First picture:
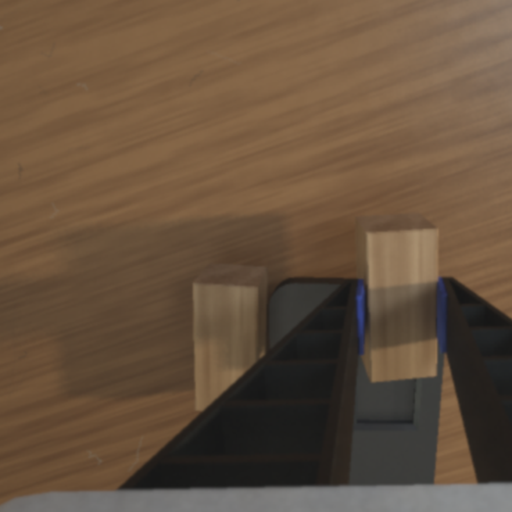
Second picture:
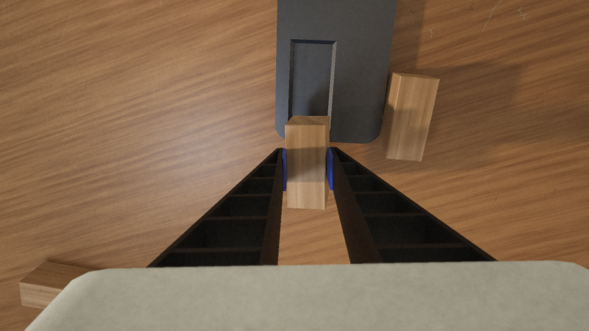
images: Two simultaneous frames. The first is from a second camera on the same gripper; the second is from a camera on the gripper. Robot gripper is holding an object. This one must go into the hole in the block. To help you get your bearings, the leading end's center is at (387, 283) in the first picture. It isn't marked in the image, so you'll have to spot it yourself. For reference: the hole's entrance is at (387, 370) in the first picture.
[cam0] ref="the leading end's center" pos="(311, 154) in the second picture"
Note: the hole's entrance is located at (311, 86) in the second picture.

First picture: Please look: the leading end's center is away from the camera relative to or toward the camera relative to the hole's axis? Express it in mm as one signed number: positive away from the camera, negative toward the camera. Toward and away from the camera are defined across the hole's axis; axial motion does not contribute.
-38.0
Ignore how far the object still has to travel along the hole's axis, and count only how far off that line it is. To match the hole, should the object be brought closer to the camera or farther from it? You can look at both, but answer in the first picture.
Farther
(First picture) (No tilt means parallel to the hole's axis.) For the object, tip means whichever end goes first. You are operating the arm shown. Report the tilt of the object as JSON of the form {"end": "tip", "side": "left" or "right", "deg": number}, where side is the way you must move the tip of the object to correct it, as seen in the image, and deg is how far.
{"end": "tip", "side": "right", "deg": 7}
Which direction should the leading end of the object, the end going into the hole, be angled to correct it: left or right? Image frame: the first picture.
right
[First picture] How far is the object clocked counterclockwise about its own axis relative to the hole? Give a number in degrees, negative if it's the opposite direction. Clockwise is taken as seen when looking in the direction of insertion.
4
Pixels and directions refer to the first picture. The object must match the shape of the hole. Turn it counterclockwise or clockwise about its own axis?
clockwise
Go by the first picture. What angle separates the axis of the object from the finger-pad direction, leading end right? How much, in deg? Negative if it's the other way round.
-10
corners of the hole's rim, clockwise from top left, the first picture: (360, 309), (421, 310), (413, 426), (356, 426)
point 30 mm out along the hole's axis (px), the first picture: (393, 408)
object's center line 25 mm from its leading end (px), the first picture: (402, 308)
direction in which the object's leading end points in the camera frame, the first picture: [-0.17, -0.33, 0.93]
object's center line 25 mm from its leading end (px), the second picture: (305, 168)
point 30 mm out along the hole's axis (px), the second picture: (310, 93)
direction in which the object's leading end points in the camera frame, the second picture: [0.17, -0.32, 0.93]
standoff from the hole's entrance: 13.3 mm
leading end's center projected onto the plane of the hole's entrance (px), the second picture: (311, 148)
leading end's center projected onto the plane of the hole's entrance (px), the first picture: (385, 272)
